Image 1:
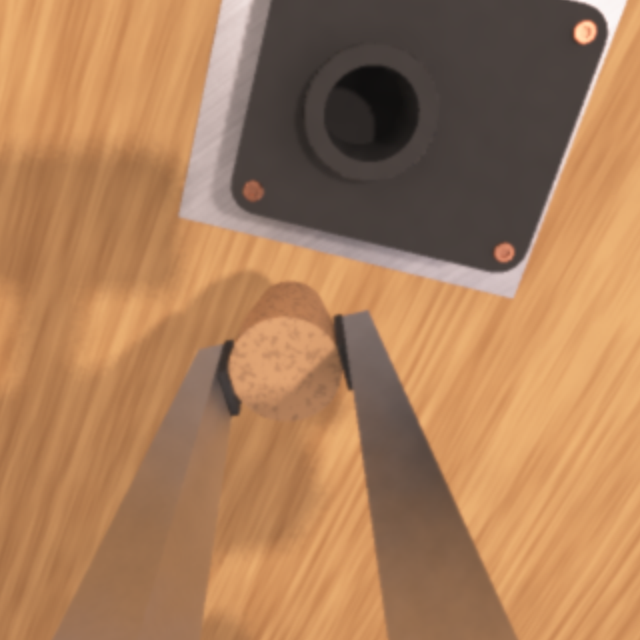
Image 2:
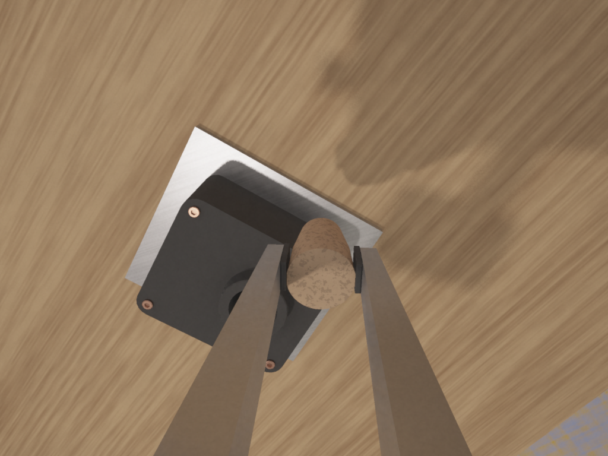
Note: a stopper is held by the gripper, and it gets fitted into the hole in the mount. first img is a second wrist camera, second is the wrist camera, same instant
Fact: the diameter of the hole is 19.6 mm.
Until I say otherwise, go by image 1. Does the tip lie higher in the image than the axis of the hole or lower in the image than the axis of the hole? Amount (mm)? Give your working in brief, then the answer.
Tip at (290, 313), hole at (371, 114)
Gap along the axis ≈ 7.0 mm
Pushed straight in, it lands at (291, 303)
Its miss has a component of 189.1 px down in the image
Scale that way ≈ 4.55 px/mm
Offset = 189.1 / 4.55 = 41.6 mm
Final answer: 41.6 mm lower
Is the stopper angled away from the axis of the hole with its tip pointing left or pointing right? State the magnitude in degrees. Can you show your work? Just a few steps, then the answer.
Tip at (290, 313)
30 mm back along its center line: (285, 370)
If it were straight, that would be at (288, 372)
The difference has a component of 2.8 px left
At about 5.62 px/mm, that's 2.8 / 5.62 = 0.5 mm
Its rear end leans asin(0.5 / 30) = 1° that way, so its tip points right
Final answer: 1 degree right
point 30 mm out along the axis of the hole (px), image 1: (387, 130)
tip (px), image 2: (321, 237)
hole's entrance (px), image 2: (252, 311)
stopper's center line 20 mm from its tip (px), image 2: (321, 263)
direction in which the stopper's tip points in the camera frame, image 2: [0.04, -0.39, 0.92]
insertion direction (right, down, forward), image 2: [0.05, -0.37, 0.93]
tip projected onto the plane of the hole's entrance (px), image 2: (321, 230)
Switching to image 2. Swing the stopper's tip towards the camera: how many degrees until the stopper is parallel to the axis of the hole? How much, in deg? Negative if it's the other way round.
-1
